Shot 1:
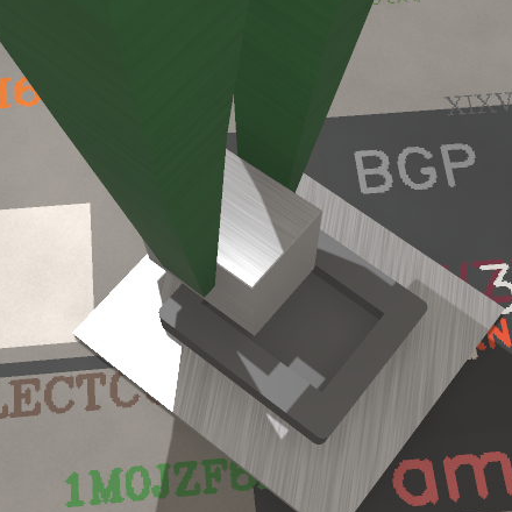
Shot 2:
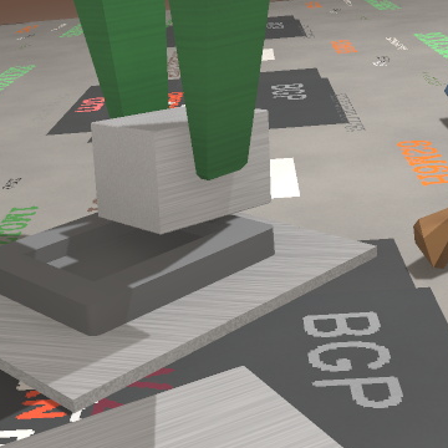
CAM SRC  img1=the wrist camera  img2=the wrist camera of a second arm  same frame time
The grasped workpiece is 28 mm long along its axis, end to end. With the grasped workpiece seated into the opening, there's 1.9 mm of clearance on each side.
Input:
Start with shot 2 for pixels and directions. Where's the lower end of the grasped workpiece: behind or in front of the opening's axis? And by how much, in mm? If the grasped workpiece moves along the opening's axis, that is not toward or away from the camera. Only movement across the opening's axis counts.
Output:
15 mm behind
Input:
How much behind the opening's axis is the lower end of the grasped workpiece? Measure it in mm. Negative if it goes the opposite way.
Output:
15
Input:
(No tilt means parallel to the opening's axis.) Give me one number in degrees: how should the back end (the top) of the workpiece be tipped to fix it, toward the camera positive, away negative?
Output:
+3°
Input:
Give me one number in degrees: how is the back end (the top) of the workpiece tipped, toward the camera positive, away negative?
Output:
-3°
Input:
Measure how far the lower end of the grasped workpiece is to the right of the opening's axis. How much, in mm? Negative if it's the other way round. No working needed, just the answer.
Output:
18
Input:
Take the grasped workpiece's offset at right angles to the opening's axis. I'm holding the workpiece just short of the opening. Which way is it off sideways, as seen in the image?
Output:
Right.
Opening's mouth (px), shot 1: (292, 308)
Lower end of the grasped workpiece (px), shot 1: (231, 264)
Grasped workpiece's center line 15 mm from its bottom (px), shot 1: (227, 234)
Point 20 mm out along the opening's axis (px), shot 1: (300, 274)
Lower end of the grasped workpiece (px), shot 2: (185, 209)
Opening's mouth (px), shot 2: (126, 240)
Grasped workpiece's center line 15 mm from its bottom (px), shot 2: (182, 159)
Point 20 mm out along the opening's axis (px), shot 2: (117, 170)
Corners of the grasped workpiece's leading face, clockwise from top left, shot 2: (98, 217), (206, 189), (271, 202), (160, 235)
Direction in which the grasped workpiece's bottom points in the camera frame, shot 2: [0.05, 0.97, 0.23]
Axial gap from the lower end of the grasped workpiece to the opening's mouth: 2 mm
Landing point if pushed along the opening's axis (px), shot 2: (186, 216)
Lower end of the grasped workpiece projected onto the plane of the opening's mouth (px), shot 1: (231, 267)
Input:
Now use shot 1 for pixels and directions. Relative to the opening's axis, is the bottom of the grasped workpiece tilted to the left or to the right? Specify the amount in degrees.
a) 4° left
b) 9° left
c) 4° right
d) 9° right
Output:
c
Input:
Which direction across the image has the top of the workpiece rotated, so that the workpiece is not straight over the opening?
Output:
Left
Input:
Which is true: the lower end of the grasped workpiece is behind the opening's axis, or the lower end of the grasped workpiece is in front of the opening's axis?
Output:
Behind
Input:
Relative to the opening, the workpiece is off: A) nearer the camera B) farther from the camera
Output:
B
